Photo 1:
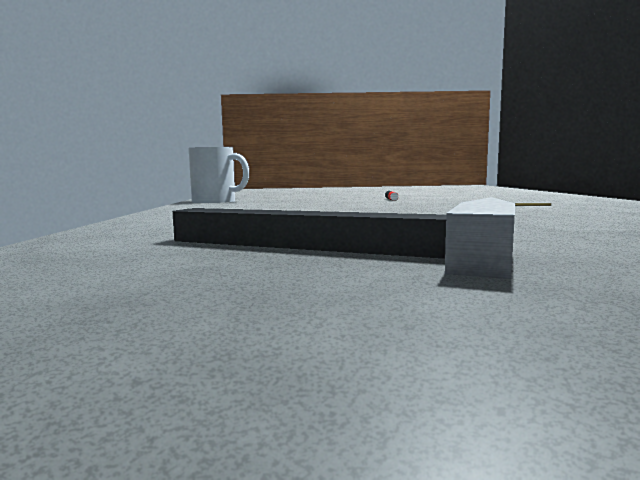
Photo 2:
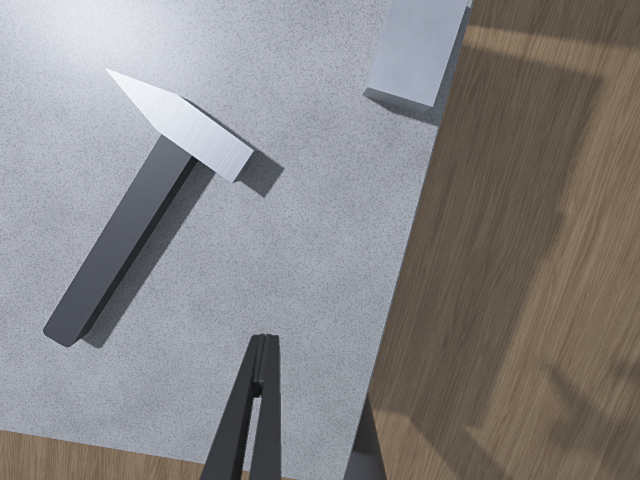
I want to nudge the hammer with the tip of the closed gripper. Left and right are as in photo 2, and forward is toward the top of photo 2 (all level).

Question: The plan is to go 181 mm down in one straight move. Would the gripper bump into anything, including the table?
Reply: No.
